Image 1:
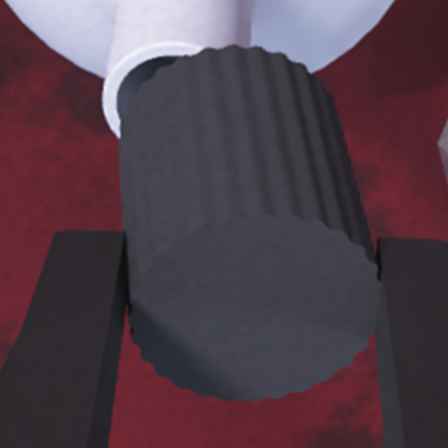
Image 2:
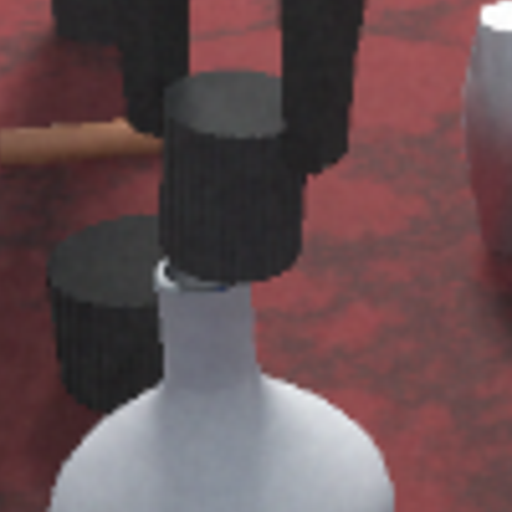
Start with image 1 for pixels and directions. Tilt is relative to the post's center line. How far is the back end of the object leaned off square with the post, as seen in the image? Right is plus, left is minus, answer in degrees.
7°
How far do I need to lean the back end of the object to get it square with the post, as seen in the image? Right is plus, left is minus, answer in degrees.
-7°
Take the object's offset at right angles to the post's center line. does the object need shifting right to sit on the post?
no
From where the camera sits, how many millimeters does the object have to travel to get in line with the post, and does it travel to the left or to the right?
5.4 mm, to the left
